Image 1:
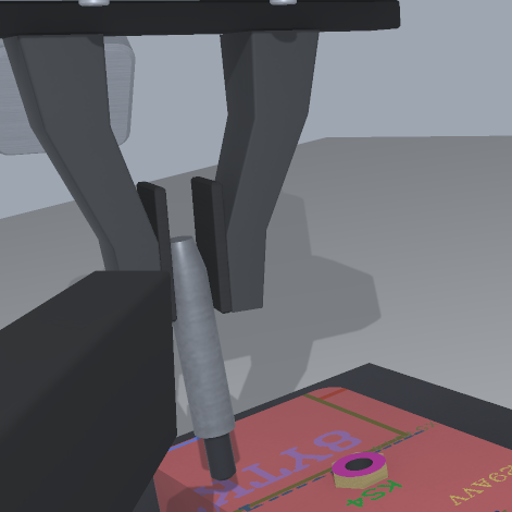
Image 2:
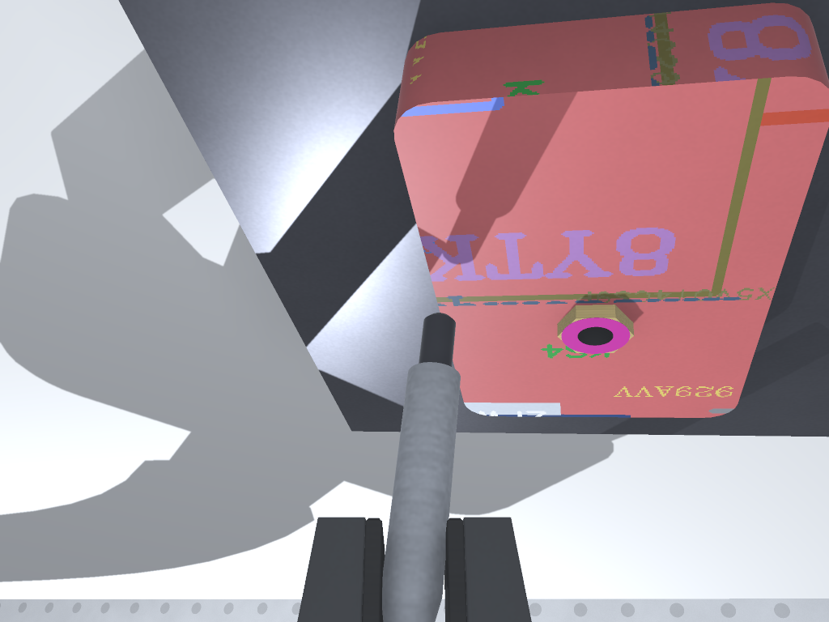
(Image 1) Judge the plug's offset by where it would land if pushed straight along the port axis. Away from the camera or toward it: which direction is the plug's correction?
Away from the camera.
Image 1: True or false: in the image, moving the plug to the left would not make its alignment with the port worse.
False
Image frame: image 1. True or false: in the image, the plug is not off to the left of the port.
False
